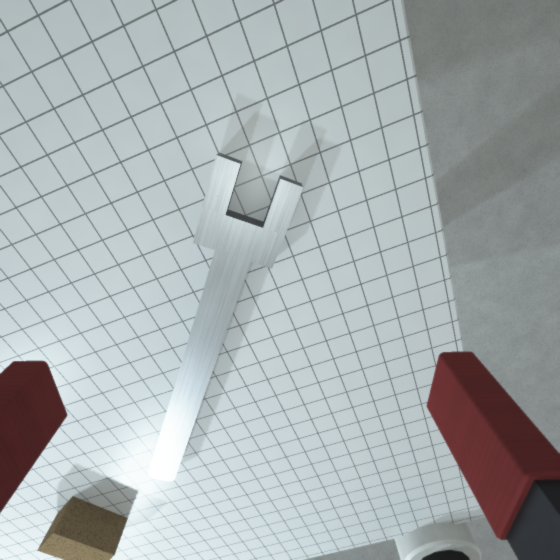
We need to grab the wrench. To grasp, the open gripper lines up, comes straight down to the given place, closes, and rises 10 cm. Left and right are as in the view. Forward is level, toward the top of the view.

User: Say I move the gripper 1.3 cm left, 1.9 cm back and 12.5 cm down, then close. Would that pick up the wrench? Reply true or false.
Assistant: false

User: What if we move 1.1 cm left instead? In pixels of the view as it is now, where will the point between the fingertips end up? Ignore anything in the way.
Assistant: (207, 385)
